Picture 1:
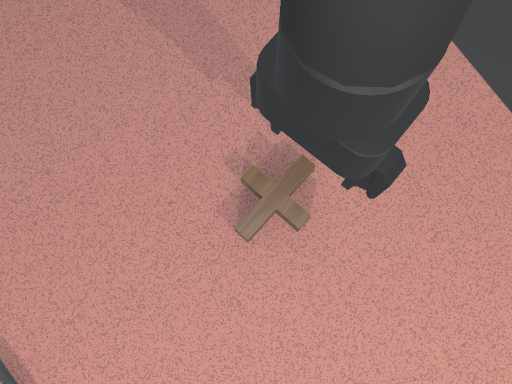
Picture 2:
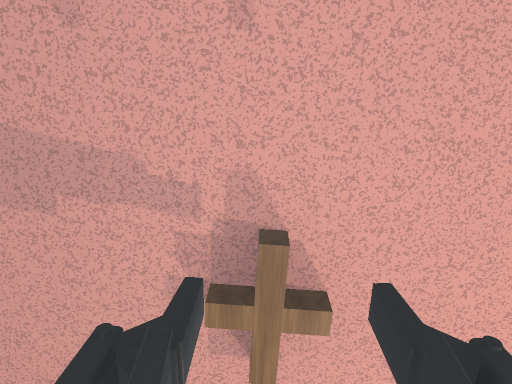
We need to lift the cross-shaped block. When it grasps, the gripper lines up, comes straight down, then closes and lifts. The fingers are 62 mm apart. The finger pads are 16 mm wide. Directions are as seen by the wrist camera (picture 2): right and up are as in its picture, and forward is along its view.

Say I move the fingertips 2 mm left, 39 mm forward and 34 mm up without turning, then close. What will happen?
The fingers miss it, and close on air.
